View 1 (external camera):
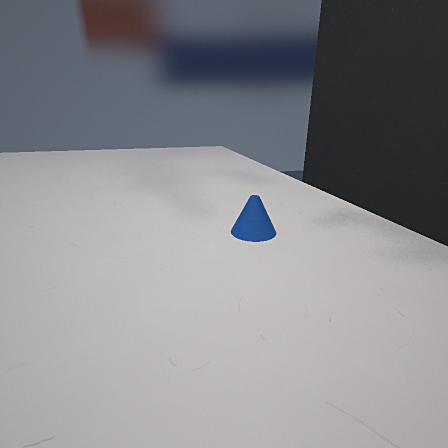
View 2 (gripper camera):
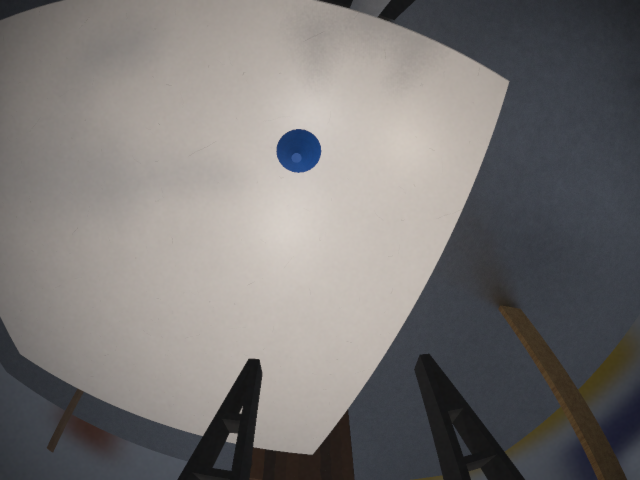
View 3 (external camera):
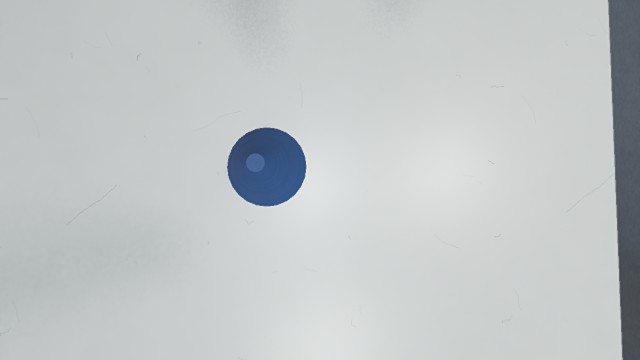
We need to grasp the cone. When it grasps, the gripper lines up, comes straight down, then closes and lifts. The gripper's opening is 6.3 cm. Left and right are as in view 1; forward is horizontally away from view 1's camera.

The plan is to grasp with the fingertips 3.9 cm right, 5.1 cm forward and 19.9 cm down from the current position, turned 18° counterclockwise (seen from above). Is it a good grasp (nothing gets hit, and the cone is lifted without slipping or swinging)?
No.
